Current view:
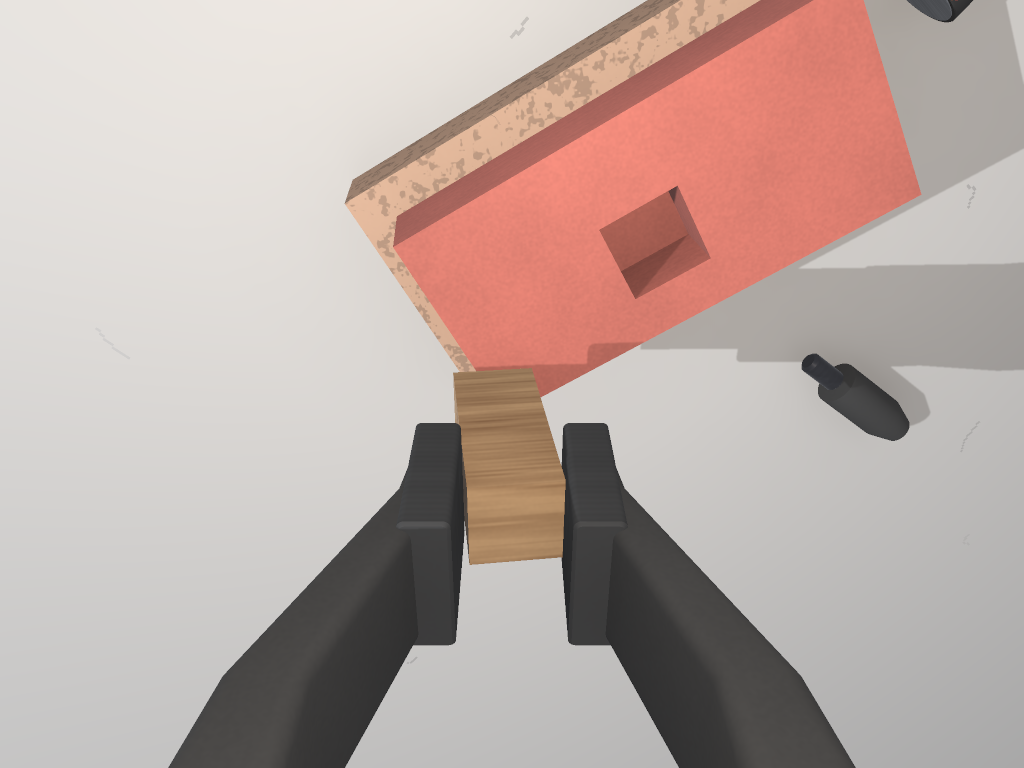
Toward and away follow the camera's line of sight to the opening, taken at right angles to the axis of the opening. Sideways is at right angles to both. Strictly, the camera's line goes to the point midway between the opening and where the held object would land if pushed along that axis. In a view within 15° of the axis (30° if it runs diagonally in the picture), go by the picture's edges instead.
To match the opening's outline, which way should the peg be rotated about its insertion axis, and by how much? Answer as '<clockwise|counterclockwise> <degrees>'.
counterclockwise 29.2
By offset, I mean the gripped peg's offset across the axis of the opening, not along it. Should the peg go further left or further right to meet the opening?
right
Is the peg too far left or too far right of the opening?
left
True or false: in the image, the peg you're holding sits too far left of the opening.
True
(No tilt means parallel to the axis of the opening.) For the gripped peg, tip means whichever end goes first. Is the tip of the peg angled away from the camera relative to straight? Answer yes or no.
no
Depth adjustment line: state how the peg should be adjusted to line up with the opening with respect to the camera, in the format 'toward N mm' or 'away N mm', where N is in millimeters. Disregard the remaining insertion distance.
toward 18.6 mm
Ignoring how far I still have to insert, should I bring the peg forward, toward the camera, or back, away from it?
I should bring it forward.
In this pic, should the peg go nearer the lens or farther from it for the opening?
Nearer
